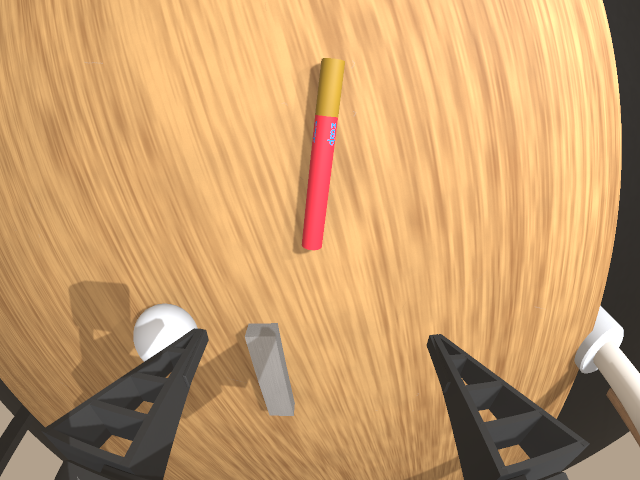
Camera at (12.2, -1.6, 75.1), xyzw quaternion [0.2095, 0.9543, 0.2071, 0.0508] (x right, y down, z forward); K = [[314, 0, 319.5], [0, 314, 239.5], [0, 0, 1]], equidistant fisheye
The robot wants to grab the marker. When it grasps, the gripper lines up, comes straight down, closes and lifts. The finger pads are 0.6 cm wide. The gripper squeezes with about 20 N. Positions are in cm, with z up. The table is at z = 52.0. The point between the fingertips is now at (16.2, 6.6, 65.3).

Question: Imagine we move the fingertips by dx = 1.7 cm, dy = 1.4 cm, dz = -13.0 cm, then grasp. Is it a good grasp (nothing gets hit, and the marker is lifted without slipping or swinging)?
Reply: No

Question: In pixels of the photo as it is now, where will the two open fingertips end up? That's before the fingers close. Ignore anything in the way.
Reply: (250, 246) and (367, 249)

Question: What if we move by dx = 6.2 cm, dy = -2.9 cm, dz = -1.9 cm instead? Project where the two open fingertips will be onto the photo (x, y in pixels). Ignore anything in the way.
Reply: (108, 299) and (274, 314)

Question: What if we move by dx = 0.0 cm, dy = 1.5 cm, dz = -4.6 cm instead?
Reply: (246, 300) and (412, 303)

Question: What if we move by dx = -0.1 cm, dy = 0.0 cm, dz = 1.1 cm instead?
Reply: (202, 350) and (435, 356)

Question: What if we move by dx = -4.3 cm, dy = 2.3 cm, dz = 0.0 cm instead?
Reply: (319, 344) and (516, 334)
